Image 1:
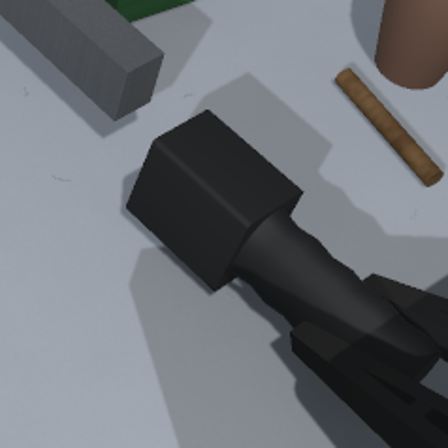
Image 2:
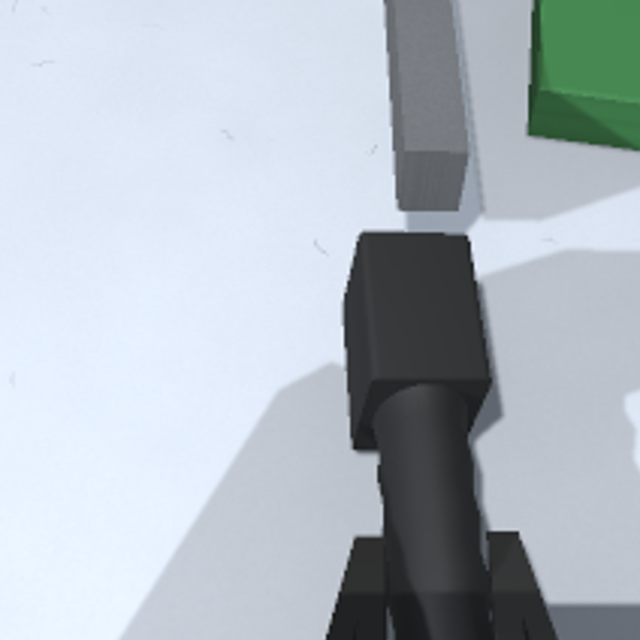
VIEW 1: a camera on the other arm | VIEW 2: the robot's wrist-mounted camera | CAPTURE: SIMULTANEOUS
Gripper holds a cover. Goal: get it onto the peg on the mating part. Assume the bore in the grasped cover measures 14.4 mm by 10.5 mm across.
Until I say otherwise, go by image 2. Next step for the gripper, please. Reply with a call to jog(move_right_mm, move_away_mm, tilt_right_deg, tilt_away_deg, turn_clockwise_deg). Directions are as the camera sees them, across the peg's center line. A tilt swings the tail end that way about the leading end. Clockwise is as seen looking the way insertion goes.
jog(5.5, -3.8, -2, -2, -5)
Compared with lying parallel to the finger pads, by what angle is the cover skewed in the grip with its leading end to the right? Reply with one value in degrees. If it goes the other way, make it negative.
-4.0
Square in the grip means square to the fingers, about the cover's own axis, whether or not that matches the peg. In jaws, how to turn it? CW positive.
-12.2°
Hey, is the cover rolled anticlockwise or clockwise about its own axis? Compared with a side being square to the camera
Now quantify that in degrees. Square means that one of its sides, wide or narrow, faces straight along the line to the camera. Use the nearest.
13.6° clockwise
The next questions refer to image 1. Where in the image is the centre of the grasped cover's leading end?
[166, 158]
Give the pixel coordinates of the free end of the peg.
[139, 87]
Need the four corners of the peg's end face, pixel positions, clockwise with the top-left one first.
[127, 72], [164, 53], [150, 102], [114, 121]
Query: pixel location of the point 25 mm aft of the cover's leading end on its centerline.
[260, 244]
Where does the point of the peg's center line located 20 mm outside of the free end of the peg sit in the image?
[209, 151]
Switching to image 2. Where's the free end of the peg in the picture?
[432, 182]
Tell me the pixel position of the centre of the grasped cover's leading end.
[403, 272]
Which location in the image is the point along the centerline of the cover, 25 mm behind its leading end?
[419, 419]
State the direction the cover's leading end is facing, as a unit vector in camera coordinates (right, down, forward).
[-0.10, -0.79, 0.60]
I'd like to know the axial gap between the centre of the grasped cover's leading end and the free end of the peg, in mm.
14.3
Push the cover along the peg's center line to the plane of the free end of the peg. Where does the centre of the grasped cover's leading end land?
[399, 200]
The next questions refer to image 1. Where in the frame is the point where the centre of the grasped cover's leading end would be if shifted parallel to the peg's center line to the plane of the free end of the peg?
[117, 113]
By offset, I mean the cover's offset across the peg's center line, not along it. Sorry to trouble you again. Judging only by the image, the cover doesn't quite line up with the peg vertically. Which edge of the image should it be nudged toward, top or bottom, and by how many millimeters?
Top, 6.6 mm
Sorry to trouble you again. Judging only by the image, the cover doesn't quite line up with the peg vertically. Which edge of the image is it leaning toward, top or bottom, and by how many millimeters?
Bottom, 6.6 mm
